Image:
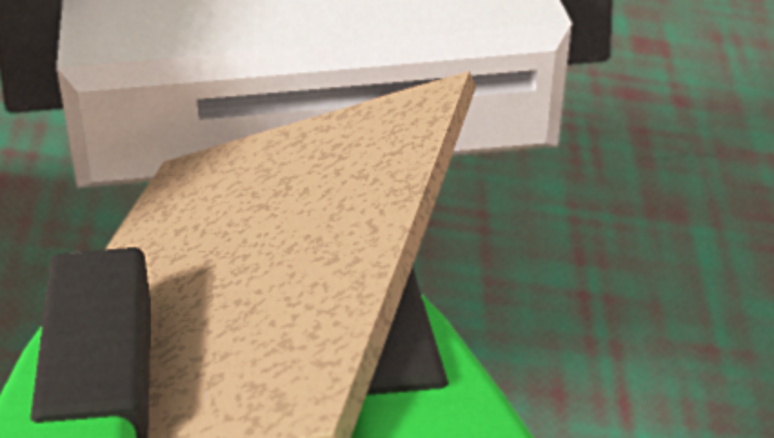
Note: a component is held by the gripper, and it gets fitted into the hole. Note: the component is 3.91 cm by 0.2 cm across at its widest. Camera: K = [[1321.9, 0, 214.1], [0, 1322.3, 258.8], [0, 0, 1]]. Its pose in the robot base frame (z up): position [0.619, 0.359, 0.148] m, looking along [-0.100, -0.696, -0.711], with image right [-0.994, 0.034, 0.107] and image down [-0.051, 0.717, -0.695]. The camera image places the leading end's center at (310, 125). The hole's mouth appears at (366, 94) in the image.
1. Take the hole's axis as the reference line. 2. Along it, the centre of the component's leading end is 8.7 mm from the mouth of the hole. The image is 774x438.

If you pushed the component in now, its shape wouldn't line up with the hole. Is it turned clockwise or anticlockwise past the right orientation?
It's turned anticlockwise past it.
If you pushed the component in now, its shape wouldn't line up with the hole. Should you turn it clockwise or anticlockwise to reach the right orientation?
Turn it clockwise.
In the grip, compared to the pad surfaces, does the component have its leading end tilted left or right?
right
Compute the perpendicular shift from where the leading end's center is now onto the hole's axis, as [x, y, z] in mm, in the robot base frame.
[-7.8, 0.1, -0.8]
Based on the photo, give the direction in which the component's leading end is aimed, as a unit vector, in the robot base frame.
[-0.37, -0.93, -0.08]
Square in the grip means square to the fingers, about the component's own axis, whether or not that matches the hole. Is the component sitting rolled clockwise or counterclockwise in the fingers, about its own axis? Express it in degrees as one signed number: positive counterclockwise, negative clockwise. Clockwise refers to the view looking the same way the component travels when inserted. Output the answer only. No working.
24
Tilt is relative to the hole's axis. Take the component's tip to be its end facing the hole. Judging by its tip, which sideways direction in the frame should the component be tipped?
Left
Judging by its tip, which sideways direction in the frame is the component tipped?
Right
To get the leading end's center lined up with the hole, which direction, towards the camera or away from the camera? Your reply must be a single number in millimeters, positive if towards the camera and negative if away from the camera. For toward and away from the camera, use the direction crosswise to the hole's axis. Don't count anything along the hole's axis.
-3.4
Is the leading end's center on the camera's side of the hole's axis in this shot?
yes
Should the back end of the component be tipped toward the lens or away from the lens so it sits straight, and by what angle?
Away from the lens, 6°
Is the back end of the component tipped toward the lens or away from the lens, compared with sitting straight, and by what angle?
Toward the lens, 6°
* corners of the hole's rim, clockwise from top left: (196, 99), (537, 69), (535, 90), (198, 119)
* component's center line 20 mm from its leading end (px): (256, 228)
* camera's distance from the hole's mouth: 15.8 cm
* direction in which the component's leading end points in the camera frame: [0.32, -0.59, 0.74]
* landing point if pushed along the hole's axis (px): (302, 85)
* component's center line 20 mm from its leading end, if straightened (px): (330, 235)
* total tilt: 22°
